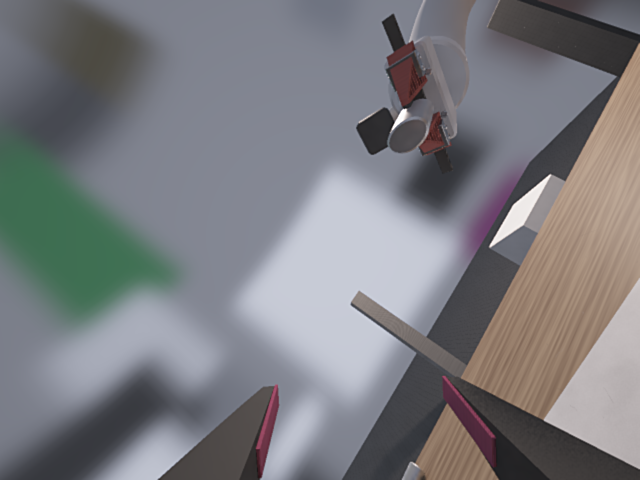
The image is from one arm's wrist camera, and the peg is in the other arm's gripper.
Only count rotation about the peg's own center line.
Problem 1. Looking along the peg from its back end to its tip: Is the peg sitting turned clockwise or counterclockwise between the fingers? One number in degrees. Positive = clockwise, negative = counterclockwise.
15.6
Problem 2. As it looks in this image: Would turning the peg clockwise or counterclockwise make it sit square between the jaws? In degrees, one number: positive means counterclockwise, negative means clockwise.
-15.6
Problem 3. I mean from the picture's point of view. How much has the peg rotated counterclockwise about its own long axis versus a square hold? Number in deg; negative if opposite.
15.6
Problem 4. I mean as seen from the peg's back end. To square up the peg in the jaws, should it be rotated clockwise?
No
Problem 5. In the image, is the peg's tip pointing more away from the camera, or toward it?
Toward
